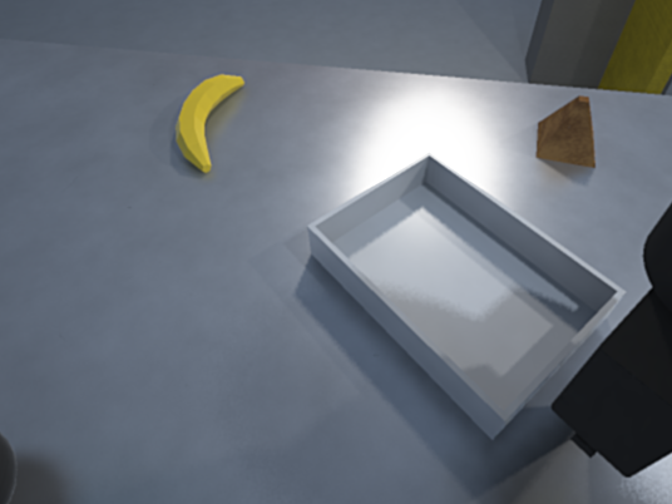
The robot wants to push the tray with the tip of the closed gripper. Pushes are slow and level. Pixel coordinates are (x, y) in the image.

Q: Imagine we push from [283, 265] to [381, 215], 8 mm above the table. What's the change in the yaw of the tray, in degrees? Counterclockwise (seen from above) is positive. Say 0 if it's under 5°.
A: -30
